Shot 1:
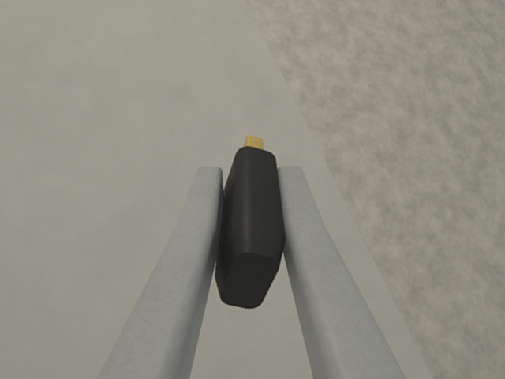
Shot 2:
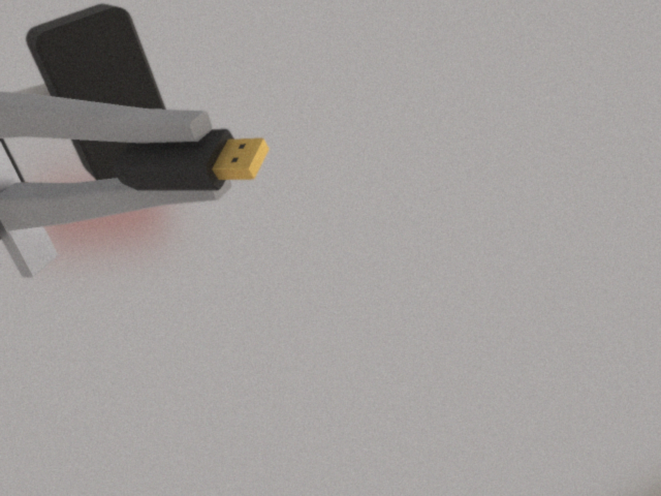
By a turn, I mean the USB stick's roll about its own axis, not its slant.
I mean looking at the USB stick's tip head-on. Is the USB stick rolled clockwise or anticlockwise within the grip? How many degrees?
Anticlockwise, 18°
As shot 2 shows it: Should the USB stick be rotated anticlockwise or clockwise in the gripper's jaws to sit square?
Clockwise
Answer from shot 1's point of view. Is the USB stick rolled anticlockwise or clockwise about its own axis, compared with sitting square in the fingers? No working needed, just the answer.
Clockwise
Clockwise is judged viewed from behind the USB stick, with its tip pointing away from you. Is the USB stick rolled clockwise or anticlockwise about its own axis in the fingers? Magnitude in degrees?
Clockwise, 18°
